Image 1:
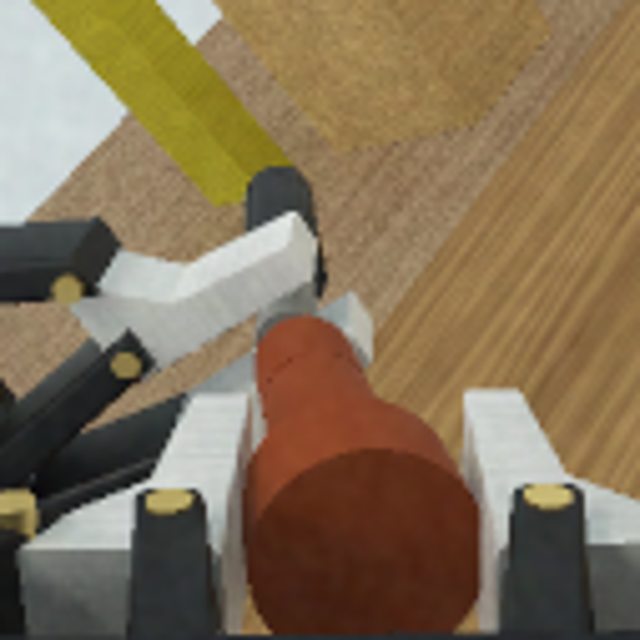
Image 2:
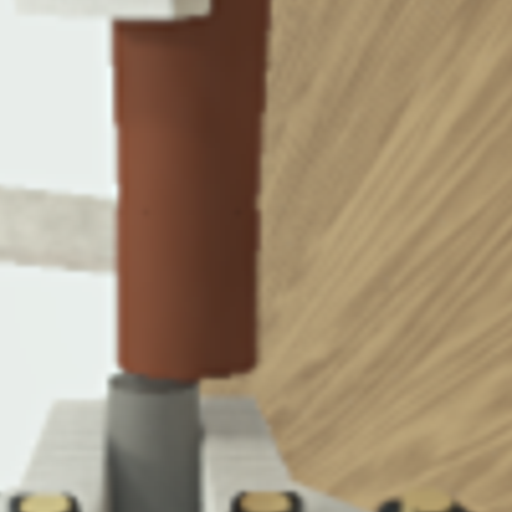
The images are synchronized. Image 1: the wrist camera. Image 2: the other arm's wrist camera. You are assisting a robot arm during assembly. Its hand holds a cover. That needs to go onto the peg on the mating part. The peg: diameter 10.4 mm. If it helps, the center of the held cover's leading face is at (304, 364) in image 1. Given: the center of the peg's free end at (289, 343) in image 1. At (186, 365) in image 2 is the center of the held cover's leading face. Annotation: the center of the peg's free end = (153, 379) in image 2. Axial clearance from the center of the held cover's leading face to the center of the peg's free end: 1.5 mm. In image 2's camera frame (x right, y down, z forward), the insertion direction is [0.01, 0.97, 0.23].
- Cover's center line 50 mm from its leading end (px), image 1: (351, 506)
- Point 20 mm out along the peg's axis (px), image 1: (292, 391)
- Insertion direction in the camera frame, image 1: [-0.06, -0.32, 0.95]
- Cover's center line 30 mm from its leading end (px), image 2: (189, 91)
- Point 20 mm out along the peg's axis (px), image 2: (151, 201)
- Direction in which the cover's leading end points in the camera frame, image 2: [-0.01, 0.99, 0.16]
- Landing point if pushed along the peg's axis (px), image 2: (186, 378)
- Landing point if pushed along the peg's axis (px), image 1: (303, 360)
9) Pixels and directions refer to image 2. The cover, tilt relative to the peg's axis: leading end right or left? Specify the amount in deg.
Left, 1°
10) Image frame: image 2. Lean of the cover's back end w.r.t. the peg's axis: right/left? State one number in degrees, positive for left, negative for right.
-1
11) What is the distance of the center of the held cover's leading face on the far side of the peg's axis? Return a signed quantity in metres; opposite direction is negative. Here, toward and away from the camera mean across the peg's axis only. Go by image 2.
0.000
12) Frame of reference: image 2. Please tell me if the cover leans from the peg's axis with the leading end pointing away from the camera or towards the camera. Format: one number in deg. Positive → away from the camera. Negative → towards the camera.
-4
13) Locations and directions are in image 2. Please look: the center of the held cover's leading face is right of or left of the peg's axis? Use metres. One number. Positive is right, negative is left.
0.004
